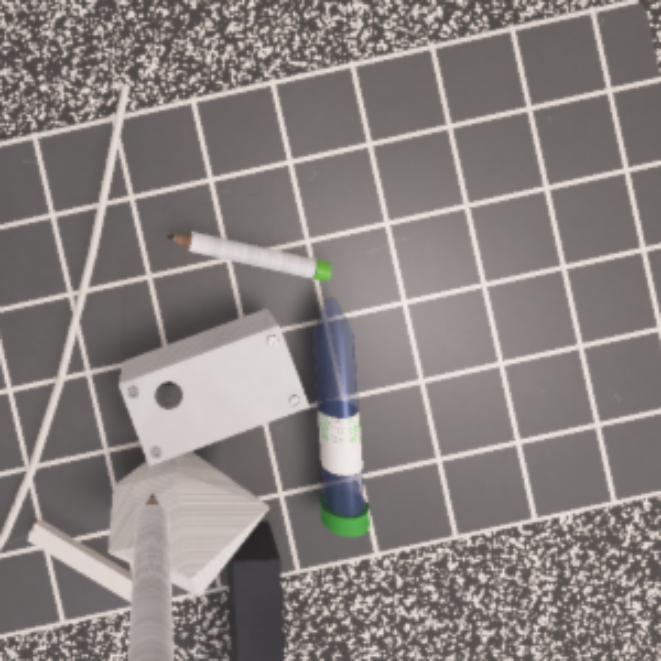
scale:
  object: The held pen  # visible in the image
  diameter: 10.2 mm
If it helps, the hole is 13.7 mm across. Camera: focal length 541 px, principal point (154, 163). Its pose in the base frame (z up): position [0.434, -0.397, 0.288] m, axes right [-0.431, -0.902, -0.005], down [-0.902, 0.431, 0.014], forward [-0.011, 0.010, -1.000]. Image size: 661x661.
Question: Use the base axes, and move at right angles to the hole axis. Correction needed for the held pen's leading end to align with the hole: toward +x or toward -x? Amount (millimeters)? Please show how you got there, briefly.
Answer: Move to the right ≈ 7.0 mm, along [-0.41, -0.91, 0.00]
Move away from the viewer ≈ 3.5 mm, along [-0.91, 0.41, 0.00]
x: 7.0 × -0.41 + 3.5 × -0.91 = -6.1 mm
Answer: 6.1 mm -x
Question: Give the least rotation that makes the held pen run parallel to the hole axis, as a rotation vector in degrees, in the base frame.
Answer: [0, 0, 0]
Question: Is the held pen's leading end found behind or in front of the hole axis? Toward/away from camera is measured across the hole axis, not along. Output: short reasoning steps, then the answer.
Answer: Leading end at (152, 495), hole at (168, 395)
Gap along the axis ≈ 81.7 mm
Pushed straight in, it lands at (153, 388)
Its miss has a component of 7.1 px toward the viewer
Scale that way ≈ 2.07 px/mm
Offset = 7.1 / 2.07 = 3.4 mm
Answer: in front
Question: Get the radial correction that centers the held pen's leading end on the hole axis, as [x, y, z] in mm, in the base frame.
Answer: [-6.1, -5.0, 0.0]
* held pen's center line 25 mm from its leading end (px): (152, 550)
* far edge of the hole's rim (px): (168, 409)
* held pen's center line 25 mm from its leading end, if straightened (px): (152, 550)
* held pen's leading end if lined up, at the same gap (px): (174, 505)
